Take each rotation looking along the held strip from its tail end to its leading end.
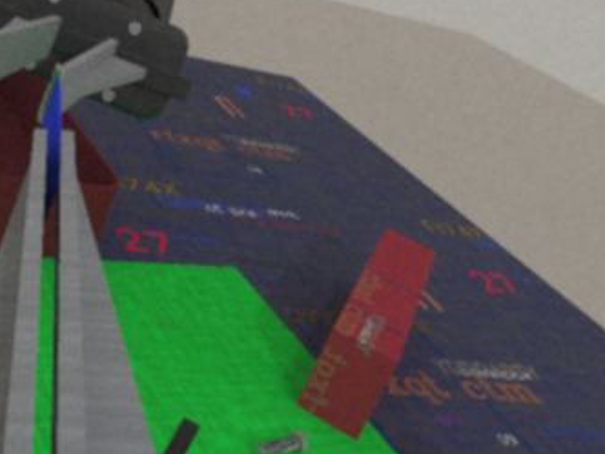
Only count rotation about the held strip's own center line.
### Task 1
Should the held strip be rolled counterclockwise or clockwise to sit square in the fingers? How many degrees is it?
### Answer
13 degrees counterclockwise
